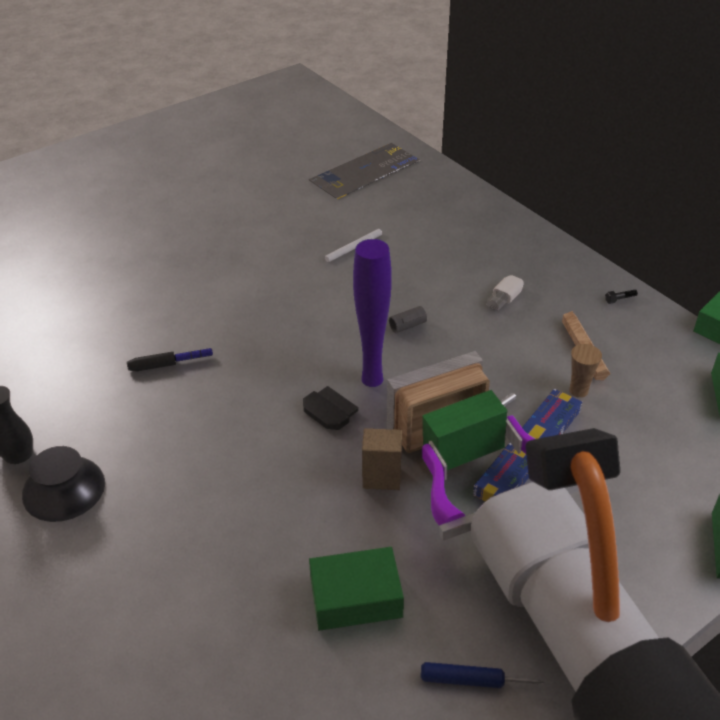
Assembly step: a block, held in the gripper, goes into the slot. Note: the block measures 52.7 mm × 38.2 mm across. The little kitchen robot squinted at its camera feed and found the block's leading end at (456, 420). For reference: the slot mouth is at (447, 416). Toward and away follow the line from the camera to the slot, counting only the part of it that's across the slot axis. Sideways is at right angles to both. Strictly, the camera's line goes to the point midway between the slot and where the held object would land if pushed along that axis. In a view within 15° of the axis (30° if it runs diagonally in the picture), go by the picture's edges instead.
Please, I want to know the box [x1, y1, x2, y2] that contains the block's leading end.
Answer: [422, 389, 490, 451]
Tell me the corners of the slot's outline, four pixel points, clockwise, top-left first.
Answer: (413, 408), (483, 385), (479, 424), (412, 447)
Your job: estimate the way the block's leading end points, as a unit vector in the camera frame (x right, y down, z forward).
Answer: [-0.40, -0.61, 0.68]
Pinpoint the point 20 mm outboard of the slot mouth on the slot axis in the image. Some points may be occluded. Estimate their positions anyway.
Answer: (461, 435)
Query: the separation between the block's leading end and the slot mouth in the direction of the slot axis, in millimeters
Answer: 10.6 mm
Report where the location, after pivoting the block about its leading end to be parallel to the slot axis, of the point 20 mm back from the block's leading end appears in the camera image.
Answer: (470, 440)
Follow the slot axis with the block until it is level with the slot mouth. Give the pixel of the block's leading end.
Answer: (449, 410)
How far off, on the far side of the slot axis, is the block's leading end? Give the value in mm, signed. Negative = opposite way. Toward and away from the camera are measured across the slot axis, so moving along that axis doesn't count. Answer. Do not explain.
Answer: -4.7
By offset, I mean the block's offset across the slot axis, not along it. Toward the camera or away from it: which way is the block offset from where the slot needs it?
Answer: Toward
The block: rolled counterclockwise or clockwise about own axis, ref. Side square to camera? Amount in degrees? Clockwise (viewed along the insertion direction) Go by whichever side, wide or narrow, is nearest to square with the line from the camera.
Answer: clockwise, 24°
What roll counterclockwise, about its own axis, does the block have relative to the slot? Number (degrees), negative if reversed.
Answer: +3
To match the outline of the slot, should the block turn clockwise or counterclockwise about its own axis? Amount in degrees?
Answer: clockwise, 3°
